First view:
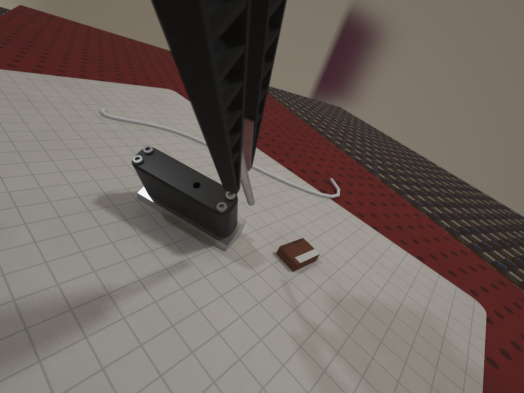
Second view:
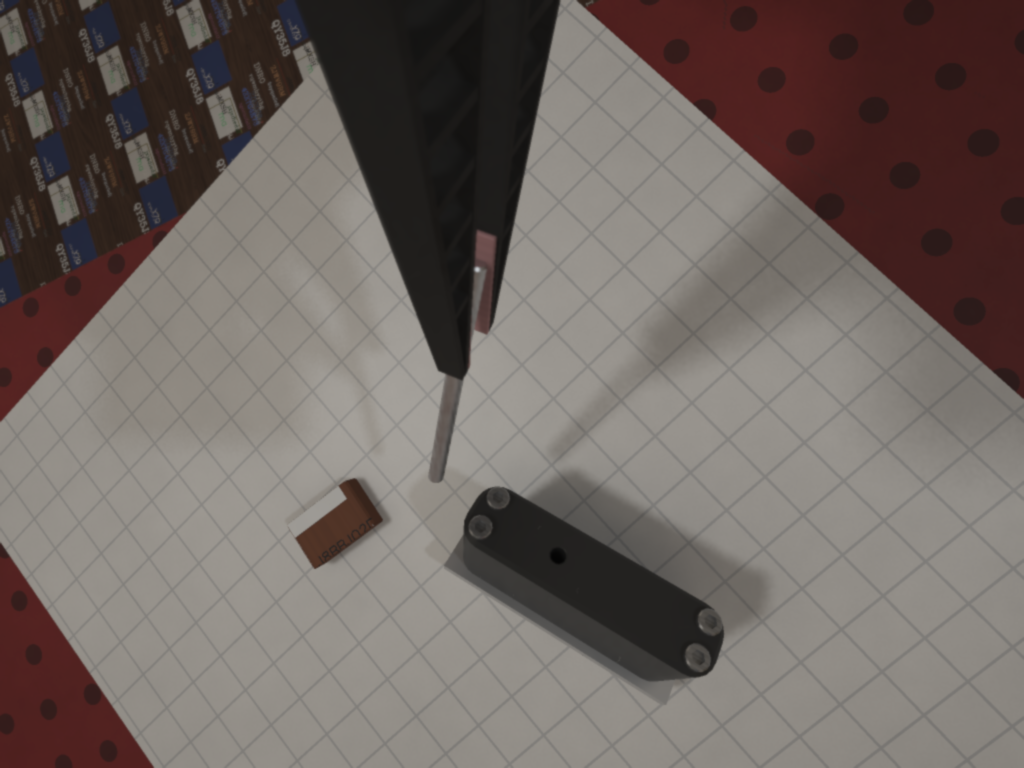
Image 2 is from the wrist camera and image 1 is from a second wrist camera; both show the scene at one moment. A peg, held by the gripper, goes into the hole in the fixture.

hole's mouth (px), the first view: (196, 185)
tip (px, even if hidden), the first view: (251, 202)
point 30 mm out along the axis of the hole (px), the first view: (189, 154)
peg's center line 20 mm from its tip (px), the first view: (248, 191)
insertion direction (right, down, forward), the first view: [-0.09, 0.50, 0.86]
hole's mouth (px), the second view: (558, 555)
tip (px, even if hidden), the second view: (435, 477)
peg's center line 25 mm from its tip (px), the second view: (447, 417)
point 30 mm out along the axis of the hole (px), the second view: (579, 524)
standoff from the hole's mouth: 11.5 mm
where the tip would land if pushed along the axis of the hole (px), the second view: (437, 491)
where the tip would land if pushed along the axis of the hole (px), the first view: (250, 211)

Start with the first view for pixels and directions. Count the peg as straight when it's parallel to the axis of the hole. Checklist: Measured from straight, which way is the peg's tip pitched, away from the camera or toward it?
The tip is pitched 12.2° away from the camera.

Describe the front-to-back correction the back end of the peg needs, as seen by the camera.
Leaning away from the camera

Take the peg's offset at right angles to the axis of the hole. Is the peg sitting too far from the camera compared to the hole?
No

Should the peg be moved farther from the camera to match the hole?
Yes

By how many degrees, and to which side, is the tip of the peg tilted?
8.7° to the right

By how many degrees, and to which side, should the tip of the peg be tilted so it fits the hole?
8.7° to the left

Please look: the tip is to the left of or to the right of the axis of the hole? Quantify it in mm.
right, 31.1 mm
